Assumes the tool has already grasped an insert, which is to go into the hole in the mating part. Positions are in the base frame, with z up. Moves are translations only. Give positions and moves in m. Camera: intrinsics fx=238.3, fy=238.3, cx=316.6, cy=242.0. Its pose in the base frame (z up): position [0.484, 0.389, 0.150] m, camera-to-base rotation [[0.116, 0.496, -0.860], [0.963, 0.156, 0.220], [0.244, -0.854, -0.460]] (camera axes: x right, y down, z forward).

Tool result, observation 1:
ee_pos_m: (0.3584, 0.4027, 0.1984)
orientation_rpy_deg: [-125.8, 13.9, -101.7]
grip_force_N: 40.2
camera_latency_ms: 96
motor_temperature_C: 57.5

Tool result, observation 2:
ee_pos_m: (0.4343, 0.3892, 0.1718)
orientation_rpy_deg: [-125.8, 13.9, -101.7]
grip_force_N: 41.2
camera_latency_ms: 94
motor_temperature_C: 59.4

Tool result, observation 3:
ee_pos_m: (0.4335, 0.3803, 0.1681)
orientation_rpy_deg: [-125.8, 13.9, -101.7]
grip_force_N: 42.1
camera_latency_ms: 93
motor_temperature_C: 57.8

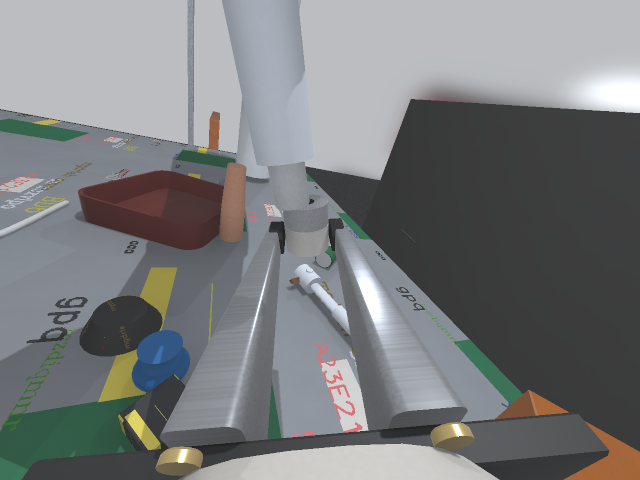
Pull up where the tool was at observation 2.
(0.4343, 0.3892, 0.1718)

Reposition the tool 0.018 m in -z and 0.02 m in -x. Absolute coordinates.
(0.4135, 0.3803, 0.1501)
